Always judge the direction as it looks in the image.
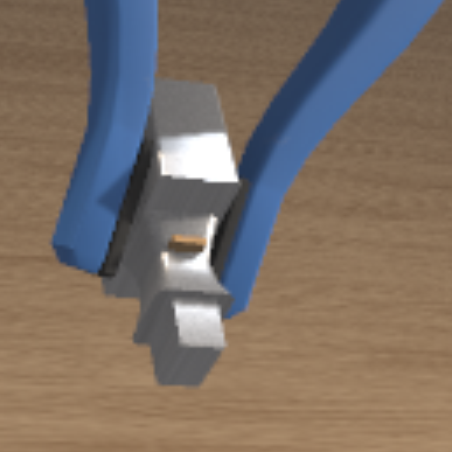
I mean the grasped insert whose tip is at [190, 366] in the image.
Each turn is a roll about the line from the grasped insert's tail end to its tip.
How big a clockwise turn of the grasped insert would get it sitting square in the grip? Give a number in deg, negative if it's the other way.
+19
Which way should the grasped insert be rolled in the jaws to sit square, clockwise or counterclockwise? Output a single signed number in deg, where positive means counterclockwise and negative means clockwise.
-19
